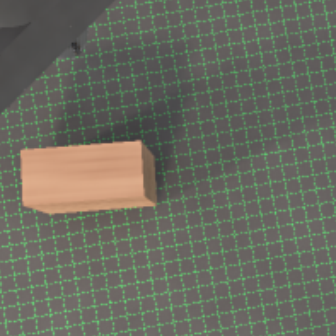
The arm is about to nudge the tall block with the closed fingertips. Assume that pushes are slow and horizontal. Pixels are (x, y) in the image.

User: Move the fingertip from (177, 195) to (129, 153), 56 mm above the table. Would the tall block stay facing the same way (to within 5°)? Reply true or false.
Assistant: false
